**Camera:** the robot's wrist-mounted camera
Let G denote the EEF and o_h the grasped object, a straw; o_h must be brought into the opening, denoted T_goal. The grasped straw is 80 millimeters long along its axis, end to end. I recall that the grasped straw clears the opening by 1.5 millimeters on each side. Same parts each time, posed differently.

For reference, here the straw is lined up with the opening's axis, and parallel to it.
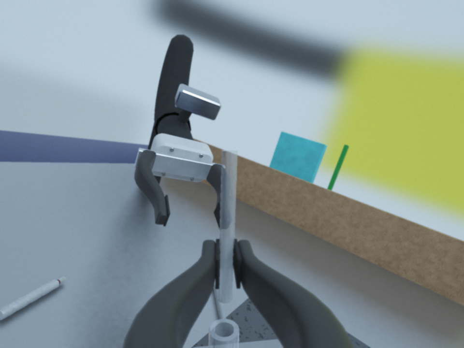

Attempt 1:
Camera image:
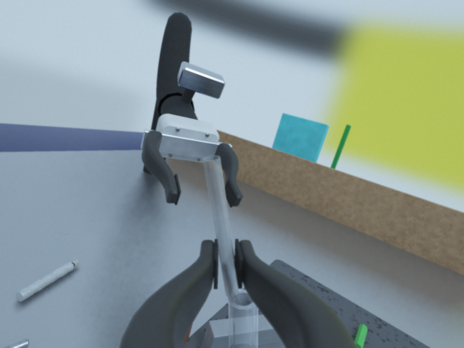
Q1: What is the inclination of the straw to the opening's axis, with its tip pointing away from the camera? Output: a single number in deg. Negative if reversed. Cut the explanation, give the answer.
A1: +11
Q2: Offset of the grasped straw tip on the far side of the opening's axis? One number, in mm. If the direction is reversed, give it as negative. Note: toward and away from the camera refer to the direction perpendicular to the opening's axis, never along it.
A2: +2.5

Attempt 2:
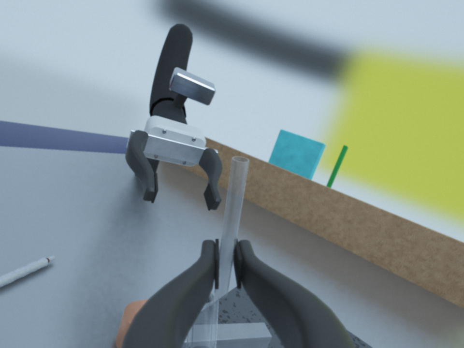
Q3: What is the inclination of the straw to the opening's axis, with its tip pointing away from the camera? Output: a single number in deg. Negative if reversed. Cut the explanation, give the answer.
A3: +15
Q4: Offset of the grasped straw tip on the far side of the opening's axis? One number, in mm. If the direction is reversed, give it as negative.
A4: +3.2

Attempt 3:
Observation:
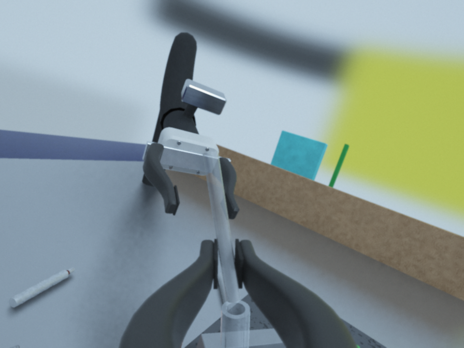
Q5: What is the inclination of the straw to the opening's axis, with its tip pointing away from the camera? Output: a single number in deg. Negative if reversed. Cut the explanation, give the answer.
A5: +1
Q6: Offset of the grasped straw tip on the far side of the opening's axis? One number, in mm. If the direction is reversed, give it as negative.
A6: -6.7

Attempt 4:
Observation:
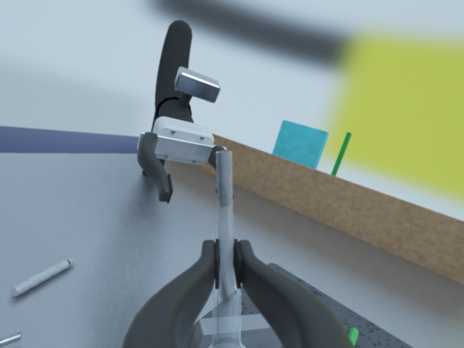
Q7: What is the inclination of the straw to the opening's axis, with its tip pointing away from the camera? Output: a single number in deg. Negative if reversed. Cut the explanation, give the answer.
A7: +2
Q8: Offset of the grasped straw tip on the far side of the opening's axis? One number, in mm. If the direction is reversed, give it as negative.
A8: -7.2
